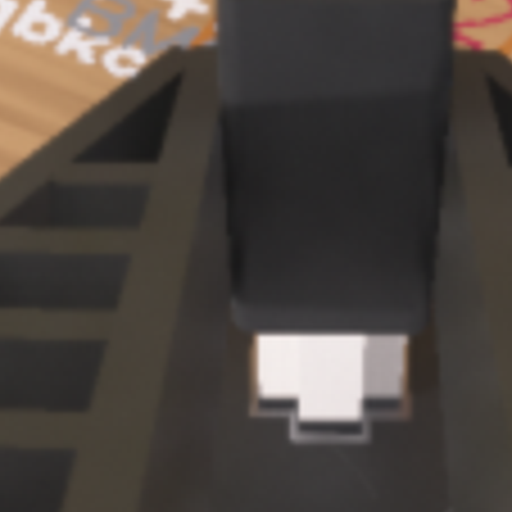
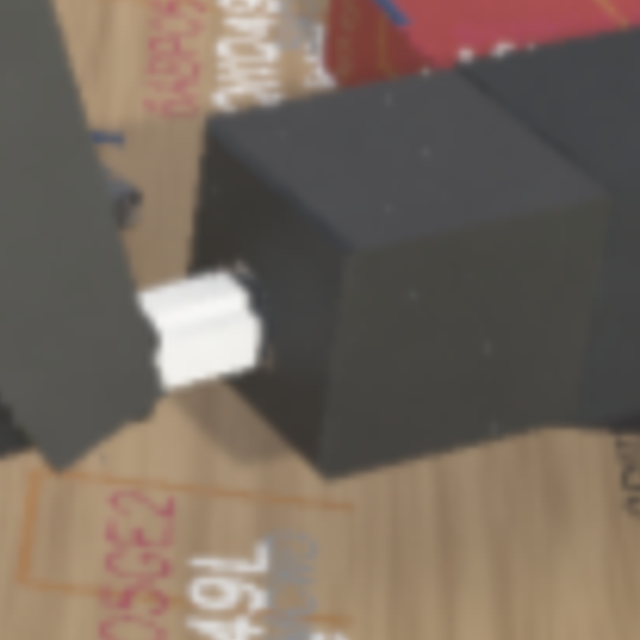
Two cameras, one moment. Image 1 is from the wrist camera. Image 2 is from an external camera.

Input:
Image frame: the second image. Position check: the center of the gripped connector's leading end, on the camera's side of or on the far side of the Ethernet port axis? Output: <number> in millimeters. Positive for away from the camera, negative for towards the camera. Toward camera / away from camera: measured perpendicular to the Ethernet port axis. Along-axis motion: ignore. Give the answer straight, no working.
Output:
0.1
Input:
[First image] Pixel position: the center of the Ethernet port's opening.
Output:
(330, 375)
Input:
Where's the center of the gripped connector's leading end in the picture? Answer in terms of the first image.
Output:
(330, 364)
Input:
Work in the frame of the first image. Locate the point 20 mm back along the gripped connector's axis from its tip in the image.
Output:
(332, 222)
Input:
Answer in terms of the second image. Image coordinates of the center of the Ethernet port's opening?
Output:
(244, 315)
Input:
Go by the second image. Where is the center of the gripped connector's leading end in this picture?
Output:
(234, 318)
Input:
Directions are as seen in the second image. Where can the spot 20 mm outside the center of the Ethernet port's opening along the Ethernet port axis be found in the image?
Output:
(106, 346)
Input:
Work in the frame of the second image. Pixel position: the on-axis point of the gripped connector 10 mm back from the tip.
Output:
(165, 336)
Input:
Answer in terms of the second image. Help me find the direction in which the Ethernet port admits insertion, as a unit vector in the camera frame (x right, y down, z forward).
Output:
[0.92, -0.16, 0.37]
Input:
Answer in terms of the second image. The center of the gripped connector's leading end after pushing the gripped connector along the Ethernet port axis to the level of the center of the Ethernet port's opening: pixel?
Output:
(244, 316)
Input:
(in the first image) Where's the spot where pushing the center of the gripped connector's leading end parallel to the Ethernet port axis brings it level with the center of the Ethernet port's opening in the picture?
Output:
(330, 373)
